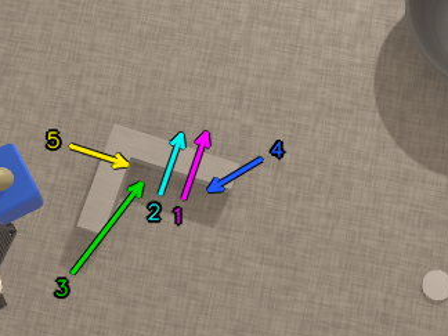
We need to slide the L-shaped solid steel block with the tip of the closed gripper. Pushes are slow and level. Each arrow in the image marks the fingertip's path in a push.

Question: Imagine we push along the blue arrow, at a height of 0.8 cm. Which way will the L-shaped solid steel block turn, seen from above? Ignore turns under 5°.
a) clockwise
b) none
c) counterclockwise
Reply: a
